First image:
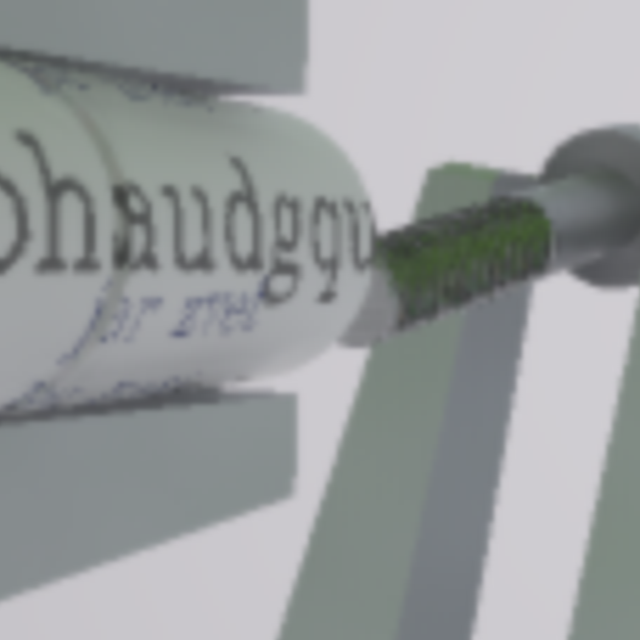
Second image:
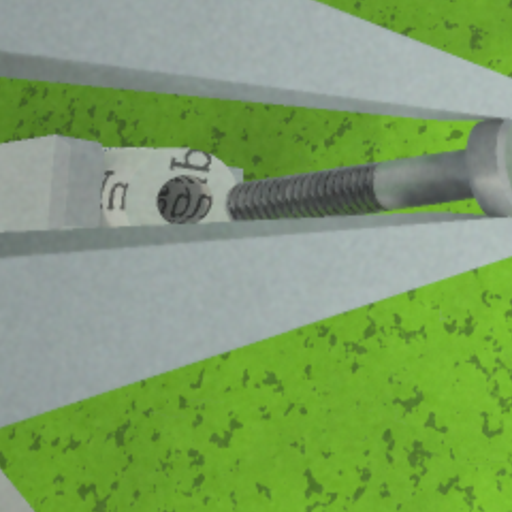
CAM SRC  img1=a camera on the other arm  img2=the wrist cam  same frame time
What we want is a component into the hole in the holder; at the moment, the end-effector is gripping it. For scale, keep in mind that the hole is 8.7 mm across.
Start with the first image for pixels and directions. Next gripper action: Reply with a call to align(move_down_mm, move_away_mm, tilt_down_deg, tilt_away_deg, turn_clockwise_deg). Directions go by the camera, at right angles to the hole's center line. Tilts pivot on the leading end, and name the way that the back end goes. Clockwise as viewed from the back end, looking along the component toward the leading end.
align(-3.8, -1.1, 11, 12, 0)
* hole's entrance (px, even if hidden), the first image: [241, 242]
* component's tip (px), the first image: [348, 298]
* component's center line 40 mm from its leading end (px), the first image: [605, 210]
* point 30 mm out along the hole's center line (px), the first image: [418, 247]
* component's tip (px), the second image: [244, 207]
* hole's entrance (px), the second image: [185, 200]
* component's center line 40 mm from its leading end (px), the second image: [490, 170]
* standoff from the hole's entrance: 19.1 mm
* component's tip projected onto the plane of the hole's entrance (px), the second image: [159, 202]
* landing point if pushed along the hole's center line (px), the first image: [224, 303]
